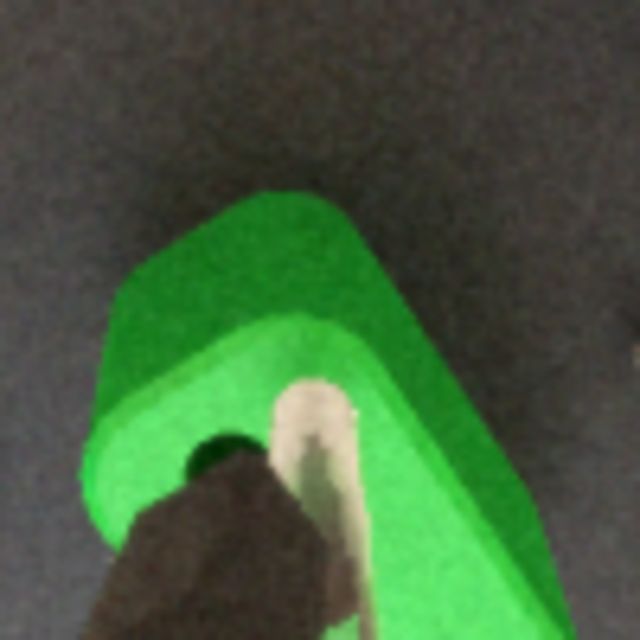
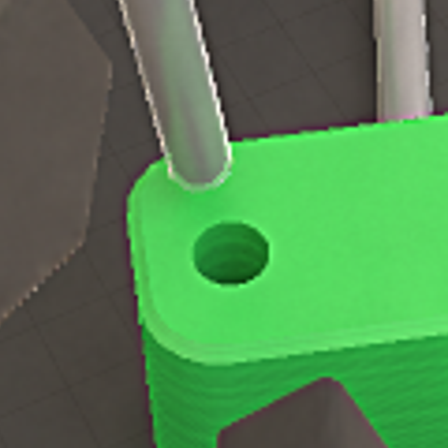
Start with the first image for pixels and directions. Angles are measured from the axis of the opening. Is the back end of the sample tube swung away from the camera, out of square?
No
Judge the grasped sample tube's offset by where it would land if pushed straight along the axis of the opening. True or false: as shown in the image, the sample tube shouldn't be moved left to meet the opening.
False
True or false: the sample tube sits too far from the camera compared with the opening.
False
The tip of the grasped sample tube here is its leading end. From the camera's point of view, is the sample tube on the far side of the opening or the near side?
The near side
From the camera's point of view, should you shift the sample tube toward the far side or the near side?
The far side
